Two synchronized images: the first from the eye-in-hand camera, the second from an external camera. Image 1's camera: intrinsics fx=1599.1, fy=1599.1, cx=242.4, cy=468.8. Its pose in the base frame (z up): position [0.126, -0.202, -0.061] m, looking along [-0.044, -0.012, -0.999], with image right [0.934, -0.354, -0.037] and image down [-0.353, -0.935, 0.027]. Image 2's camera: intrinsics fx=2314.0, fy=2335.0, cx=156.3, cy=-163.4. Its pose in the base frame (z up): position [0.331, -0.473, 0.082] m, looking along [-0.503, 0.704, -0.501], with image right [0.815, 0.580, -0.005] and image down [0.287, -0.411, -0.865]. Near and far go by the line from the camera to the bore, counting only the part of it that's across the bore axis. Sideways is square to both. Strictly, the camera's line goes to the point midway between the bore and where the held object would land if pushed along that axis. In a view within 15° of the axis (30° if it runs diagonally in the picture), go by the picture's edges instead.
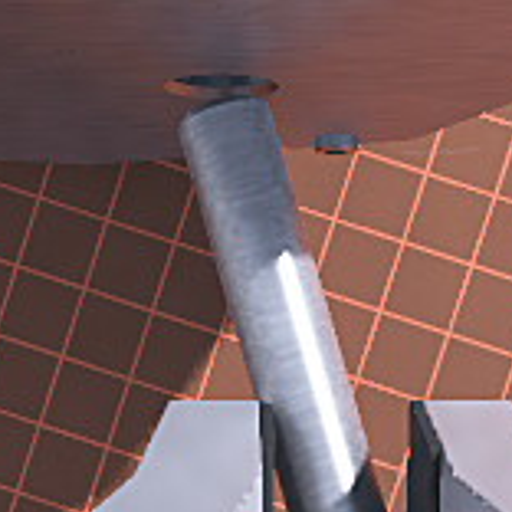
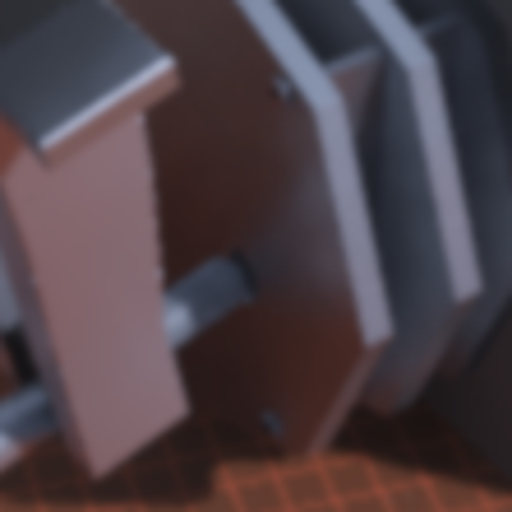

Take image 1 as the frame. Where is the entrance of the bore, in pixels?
(220, 87)
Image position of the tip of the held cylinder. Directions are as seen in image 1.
(221, 109)
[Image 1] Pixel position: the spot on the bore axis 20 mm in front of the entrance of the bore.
(221, 273)
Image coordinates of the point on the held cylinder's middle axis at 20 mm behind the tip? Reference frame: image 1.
(271, 284)
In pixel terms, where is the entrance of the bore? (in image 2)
(239, 274)
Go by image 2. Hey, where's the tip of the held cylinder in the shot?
(229, 278)
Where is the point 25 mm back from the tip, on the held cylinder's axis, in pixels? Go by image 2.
(151, 332)
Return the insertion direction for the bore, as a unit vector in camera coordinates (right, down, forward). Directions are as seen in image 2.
[0.83, -0.28, 0.48]
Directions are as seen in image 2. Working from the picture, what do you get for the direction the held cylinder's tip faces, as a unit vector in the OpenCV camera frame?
[0.64, -0.28, 0.71]
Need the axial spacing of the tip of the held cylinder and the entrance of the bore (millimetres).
2 mm
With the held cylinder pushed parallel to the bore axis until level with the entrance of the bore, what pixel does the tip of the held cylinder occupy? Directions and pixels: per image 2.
(239, 274)
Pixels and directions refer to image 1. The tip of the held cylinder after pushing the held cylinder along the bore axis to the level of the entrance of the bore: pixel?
(220, 87)
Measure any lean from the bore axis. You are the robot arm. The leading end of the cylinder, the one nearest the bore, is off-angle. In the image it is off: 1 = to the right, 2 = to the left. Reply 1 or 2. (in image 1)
2
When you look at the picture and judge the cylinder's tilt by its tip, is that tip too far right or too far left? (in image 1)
The tip is too far left.
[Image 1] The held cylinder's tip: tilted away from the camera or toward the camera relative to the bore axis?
away
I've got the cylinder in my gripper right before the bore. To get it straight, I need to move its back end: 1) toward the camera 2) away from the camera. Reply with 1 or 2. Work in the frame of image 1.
2
